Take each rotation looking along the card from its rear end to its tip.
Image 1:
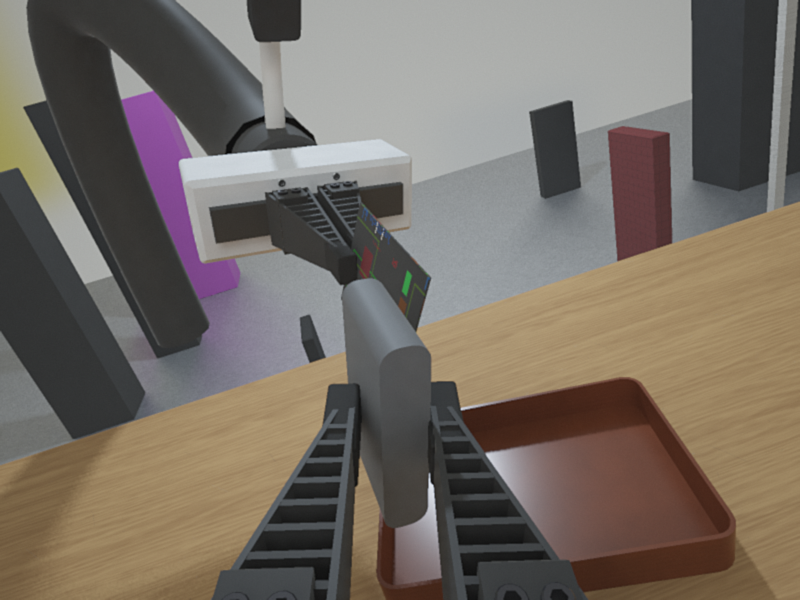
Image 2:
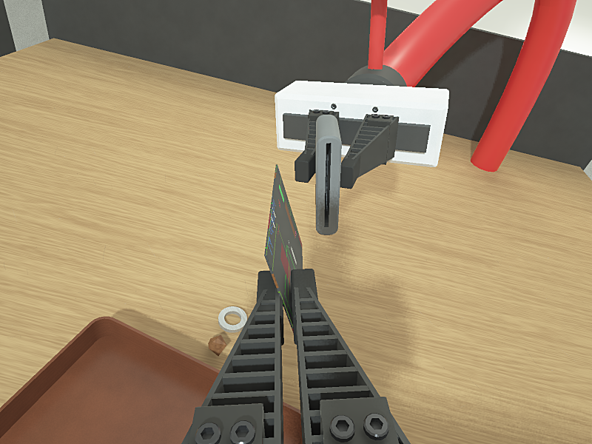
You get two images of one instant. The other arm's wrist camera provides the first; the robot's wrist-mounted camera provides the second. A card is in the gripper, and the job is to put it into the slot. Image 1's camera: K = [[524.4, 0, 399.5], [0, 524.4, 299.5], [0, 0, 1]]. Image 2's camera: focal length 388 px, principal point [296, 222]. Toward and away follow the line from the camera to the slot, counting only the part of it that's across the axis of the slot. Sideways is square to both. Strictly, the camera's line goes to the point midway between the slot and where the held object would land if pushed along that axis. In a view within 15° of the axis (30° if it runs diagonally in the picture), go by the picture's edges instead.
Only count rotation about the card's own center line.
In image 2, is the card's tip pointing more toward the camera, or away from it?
Away
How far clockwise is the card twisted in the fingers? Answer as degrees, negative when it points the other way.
-13.8
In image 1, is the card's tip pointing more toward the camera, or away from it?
Toward
